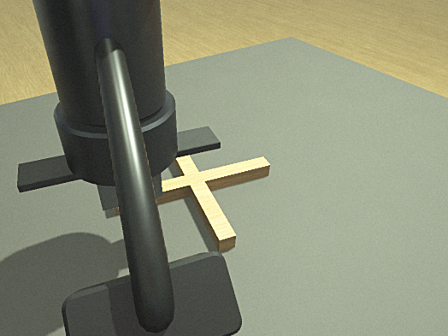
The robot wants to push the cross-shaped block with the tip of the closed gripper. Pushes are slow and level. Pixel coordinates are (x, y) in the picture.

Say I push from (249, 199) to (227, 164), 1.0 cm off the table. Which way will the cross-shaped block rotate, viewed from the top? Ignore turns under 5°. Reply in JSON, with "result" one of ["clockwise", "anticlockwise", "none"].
{"result": "anticlockwise"}
